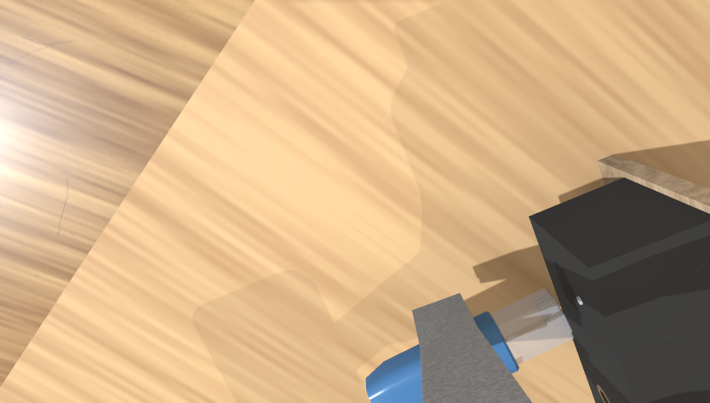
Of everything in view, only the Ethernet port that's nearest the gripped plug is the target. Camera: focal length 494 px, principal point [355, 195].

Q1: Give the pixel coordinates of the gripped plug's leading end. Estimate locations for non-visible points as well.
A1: [559, 312]

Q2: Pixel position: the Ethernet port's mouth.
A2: [564, 284]

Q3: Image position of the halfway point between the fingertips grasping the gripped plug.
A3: [453, 346]

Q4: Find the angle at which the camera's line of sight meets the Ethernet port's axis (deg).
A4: 78.0 degrees

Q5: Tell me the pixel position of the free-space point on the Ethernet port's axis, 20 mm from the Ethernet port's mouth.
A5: [488, 313]

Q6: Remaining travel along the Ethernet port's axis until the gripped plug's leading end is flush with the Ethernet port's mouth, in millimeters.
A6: 4 mm

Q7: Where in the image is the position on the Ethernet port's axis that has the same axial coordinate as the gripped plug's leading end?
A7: [548, 290]

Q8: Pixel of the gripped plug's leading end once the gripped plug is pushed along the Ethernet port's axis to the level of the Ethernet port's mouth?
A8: [576, 305]

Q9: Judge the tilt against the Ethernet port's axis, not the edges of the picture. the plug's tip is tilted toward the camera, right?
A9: yes

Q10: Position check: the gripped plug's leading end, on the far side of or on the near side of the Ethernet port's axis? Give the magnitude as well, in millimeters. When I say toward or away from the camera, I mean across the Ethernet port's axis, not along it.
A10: 0 mm

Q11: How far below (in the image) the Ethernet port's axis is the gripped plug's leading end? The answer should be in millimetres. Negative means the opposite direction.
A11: 6

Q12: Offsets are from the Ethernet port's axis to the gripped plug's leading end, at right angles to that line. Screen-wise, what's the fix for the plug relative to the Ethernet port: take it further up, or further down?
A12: Take it further up on the screen.
